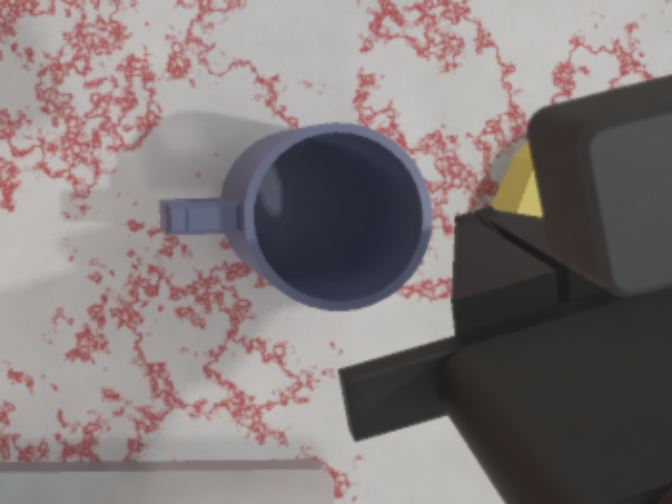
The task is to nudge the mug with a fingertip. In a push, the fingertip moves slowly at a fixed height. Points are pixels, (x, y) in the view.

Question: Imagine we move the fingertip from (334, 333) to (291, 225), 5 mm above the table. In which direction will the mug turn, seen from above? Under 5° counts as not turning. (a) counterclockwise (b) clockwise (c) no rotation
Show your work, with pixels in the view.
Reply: In the view, it goes mostly up.
The center of mass is at (297, 211). Projected to the push's height, it's at (284, 208).
The push's line passes through the center of mass.
Pushing up, through the center of mass, slides it with almost no turn.
Answer: c
